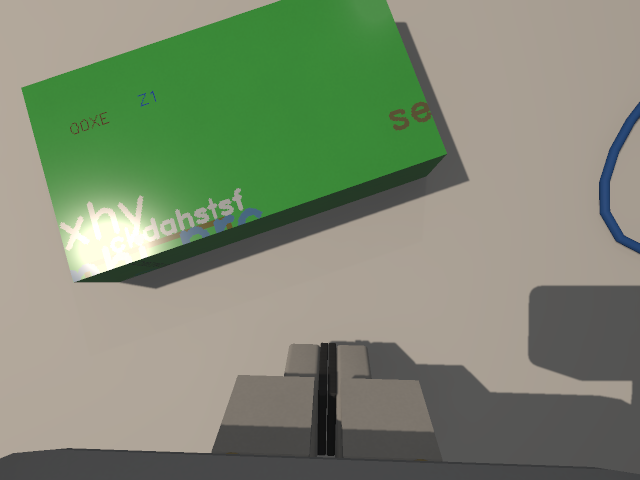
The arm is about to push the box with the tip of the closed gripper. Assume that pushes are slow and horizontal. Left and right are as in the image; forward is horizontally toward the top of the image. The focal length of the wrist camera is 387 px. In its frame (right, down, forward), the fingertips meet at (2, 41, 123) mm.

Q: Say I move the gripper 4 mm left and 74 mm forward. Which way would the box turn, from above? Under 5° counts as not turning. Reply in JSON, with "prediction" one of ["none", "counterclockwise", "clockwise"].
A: {"prediction": "counterclockwise"}
